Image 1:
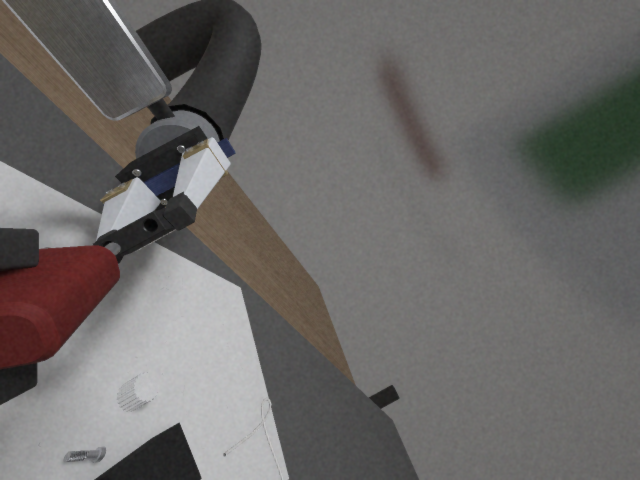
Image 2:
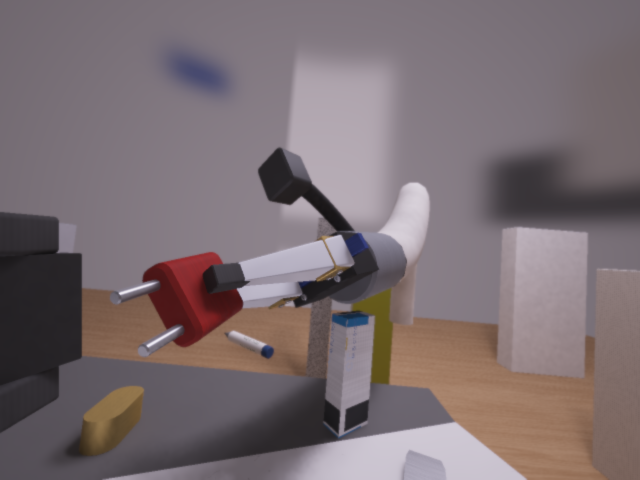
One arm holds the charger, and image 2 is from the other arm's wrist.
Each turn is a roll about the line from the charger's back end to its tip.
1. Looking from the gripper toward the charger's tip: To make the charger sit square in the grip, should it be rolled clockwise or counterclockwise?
clockwise

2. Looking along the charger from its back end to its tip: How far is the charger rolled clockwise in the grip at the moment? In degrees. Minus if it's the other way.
-5
